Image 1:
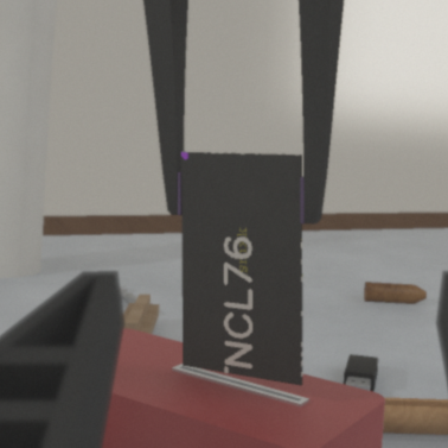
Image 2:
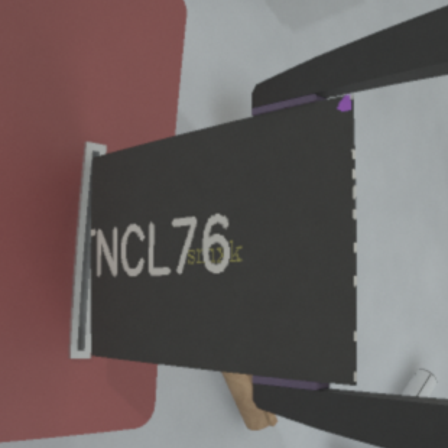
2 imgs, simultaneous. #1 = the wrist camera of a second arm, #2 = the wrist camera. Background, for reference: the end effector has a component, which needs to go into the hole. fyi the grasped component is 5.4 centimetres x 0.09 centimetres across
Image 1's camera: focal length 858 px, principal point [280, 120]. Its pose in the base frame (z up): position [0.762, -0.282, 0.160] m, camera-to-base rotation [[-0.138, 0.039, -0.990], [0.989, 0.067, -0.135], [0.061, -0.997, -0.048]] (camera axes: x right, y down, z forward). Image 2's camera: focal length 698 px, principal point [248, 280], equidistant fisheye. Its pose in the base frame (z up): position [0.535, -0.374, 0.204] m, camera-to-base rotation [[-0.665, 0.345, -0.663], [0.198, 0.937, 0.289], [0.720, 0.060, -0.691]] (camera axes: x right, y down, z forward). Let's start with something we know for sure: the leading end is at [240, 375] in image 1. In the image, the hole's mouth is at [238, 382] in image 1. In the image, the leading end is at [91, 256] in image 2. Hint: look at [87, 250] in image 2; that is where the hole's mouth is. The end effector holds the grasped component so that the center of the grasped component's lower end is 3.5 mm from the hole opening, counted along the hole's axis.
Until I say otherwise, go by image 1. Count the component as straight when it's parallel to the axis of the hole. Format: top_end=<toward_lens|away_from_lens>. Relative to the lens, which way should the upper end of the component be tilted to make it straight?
top_end=toward_lens
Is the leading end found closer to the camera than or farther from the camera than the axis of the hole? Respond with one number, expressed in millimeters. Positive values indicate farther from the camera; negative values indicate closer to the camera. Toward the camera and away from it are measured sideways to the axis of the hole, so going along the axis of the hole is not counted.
-1.4
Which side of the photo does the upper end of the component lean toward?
The left.
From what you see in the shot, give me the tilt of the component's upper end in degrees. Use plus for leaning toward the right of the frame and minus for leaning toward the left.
-4°
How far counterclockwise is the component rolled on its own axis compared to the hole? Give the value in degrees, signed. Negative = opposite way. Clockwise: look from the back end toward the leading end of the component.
2
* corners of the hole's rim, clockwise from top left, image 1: [179, 367], [183, 366], [302, 399], [298, 401]
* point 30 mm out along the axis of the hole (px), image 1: [242, 306]
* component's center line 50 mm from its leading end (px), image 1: [239, 246]
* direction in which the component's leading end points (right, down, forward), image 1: [0.00, 1.00, 0.01]
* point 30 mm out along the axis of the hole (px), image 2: [154, 254]
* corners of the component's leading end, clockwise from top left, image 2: [91, 162], [94, 162], [93, 350], [90, 350]
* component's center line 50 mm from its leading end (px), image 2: [219, 246]
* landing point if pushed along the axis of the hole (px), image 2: [84, 255]
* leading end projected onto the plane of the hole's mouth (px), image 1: [240, 384]
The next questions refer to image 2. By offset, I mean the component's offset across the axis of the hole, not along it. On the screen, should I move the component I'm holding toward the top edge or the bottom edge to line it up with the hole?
top
